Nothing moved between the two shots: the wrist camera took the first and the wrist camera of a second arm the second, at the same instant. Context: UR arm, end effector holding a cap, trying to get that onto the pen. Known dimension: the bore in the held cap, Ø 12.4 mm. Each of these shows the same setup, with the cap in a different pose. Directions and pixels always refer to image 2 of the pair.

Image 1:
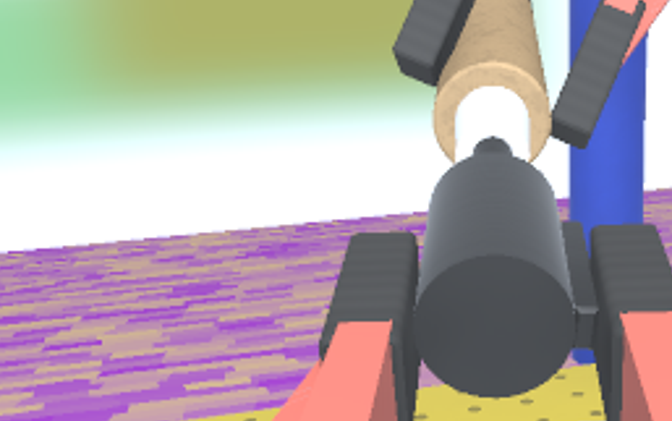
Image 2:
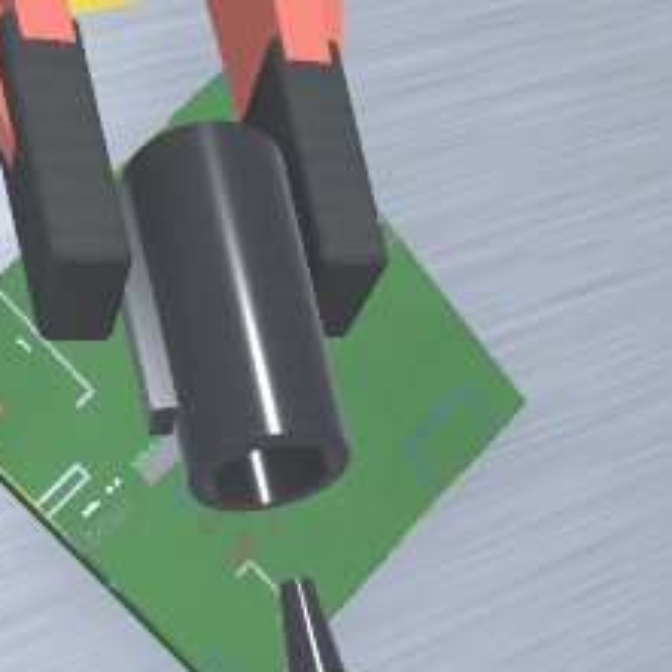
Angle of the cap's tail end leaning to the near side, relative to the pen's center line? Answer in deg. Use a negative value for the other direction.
0

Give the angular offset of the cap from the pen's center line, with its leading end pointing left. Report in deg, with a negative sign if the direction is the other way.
0

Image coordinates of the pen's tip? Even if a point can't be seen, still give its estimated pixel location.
(295, 584)

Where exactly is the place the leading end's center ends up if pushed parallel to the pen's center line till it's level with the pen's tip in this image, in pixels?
(295, 584)

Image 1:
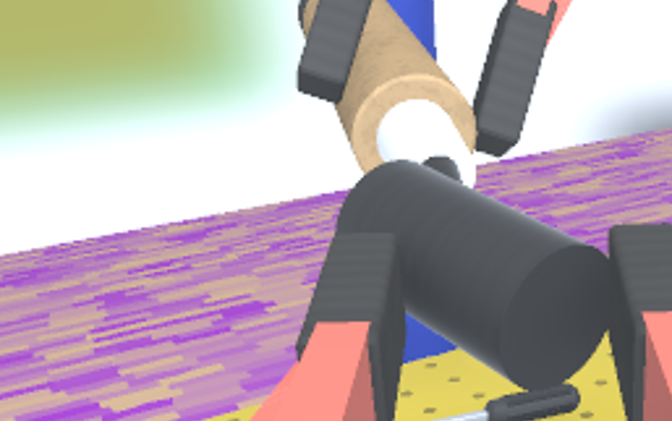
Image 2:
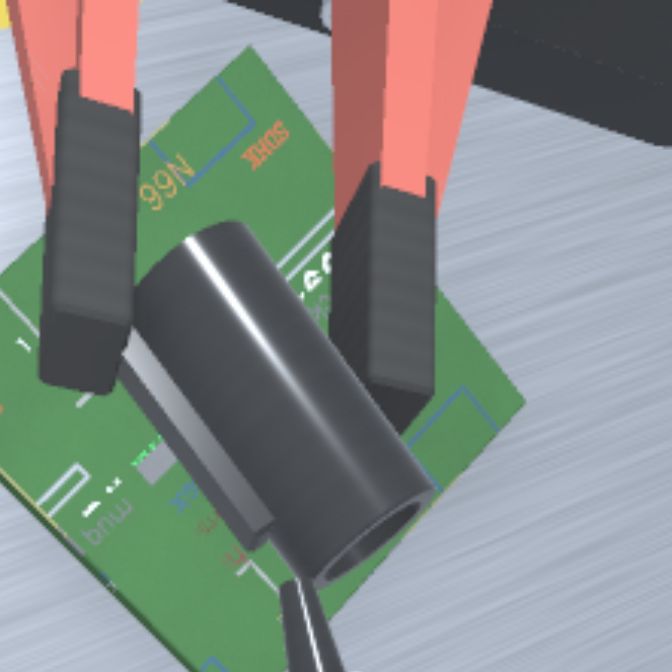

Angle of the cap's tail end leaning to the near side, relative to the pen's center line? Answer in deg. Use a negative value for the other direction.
+9

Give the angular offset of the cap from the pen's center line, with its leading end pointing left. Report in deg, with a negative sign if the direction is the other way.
-24

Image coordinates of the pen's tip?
(295, 584)

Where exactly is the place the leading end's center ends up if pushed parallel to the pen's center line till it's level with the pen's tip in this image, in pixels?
(379, 575)

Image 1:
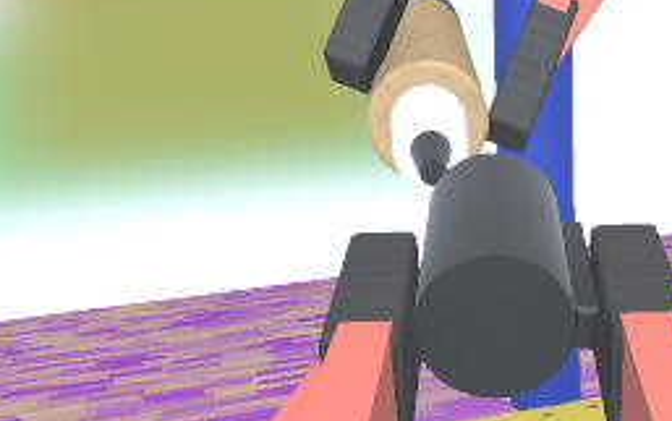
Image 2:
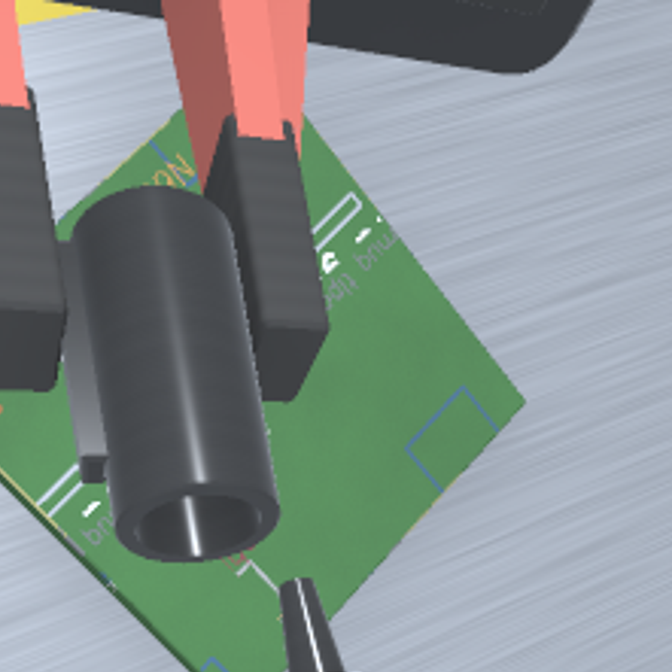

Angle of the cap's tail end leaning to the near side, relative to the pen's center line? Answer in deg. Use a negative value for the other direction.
-5

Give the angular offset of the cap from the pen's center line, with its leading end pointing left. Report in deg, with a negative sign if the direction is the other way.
+3

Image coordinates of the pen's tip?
(295, 584)

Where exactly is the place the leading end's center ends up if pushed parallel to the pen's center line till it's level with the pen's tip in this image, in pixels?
(216, 604)

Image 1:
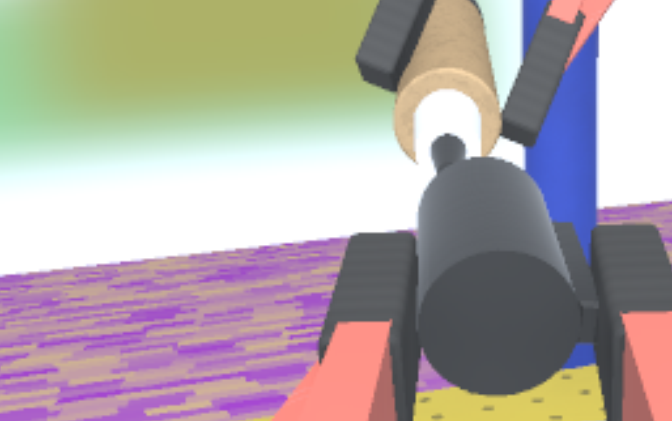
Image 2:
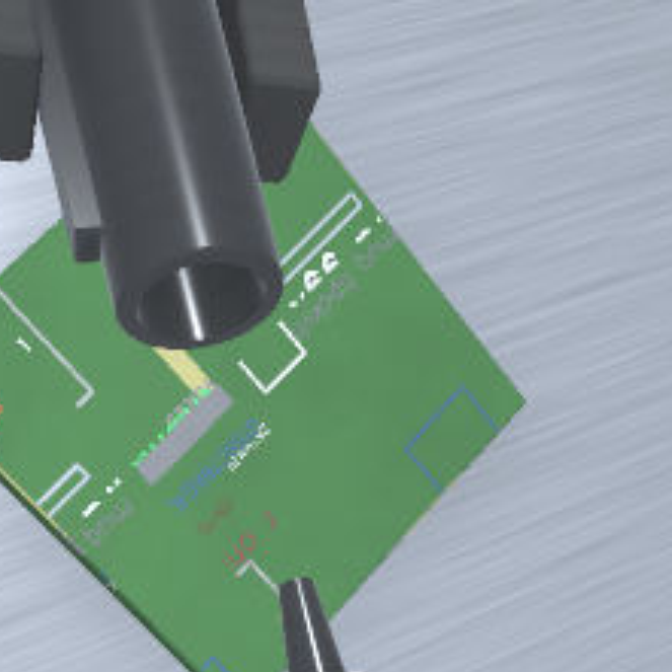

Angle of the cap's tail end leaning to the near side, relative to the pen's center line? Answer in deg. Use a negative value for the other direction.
+1

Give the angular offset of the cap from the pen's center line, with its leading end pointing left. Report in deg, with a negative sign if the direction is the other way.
-1

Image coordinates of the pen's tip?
(295, 584)

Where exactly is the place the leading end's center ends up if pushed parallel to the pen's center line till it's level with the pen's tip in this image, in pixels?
(264, 576)

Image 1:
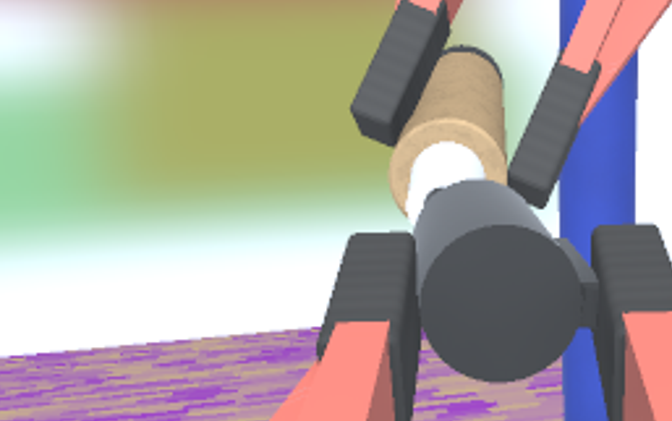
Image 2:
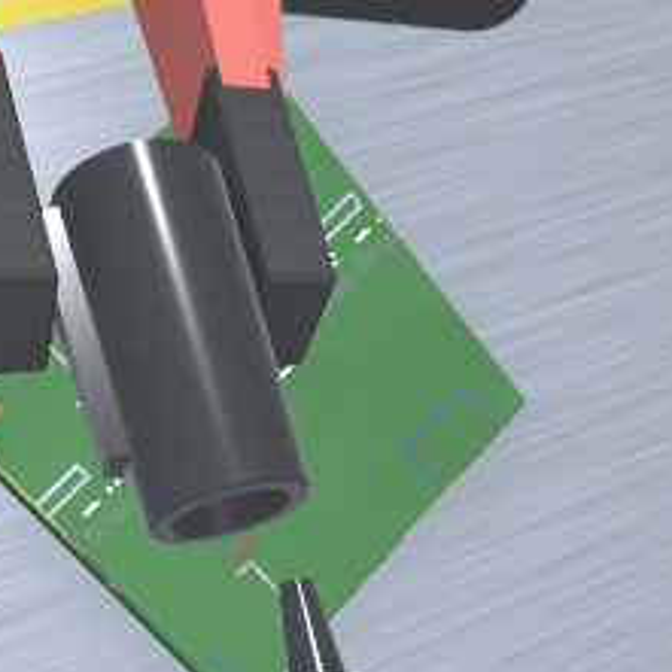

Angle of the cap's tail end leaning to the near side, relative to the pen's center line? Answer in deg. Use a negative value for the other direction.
+7

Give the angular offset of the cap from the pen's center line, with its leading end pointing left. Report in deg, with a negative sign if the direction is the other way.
-3

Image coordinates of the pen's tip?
(295, 584)

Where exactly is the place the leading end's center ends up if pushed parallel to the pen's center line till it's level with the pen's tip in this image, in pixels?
(248, 587)

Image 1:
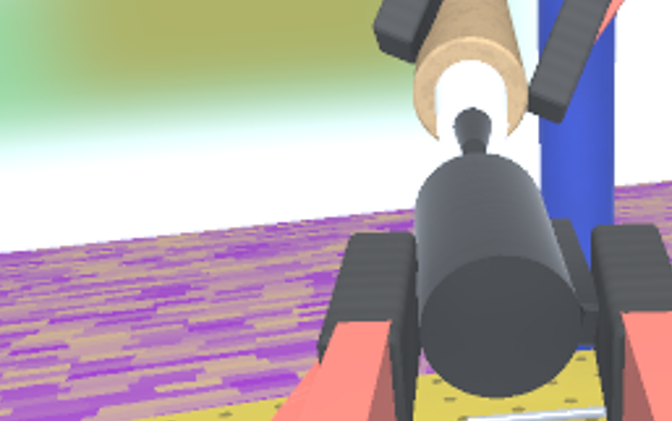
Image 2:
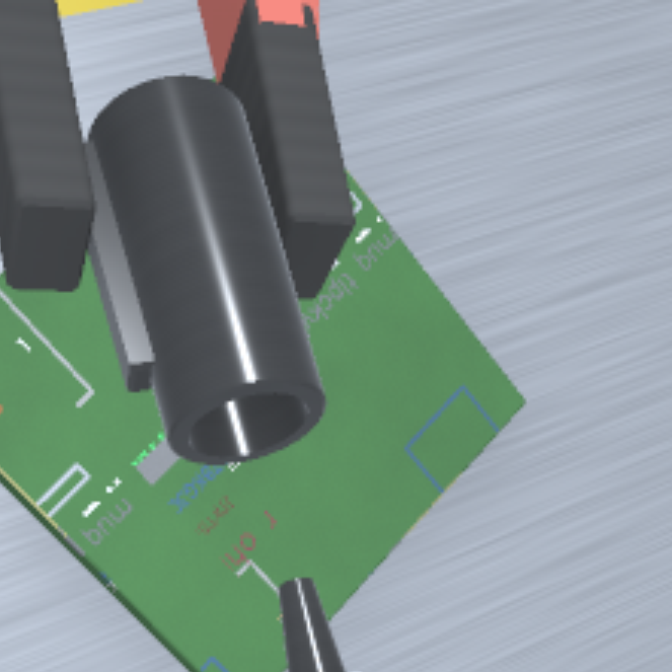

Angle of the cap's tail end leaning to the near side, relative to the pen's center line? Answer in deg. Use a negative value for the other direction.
+1

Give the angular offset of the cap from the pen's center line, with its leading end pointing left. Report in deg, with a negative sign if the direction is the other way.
-3

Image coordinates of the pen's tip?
(295, 584)

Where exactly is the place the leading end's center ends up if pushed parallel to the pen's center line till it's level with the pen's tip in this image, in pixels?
(287, 593)
